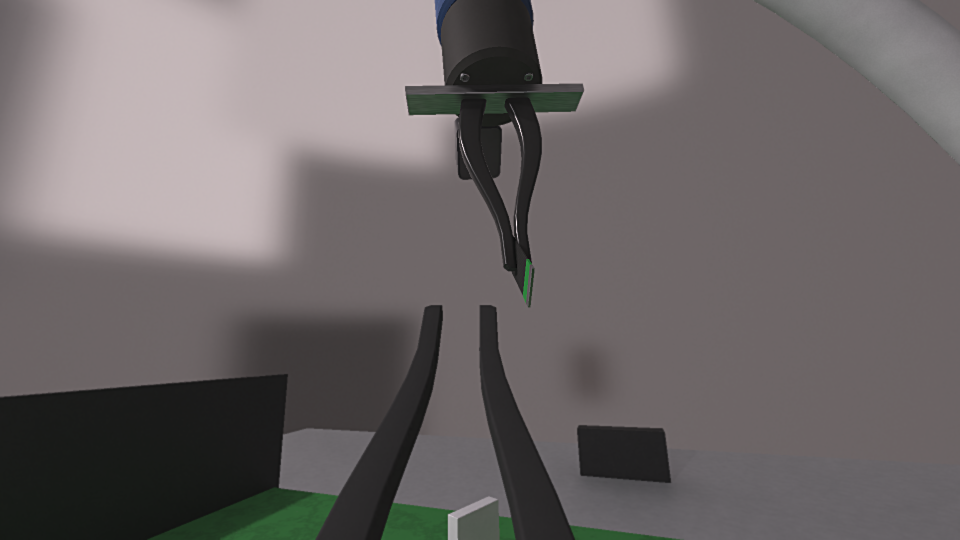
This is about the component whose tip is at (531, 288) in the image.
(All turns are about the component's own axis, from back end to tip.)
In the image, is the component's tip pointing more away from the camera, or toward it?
Toward
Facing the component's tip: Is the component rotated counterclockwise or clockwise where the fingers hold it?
Clockwise
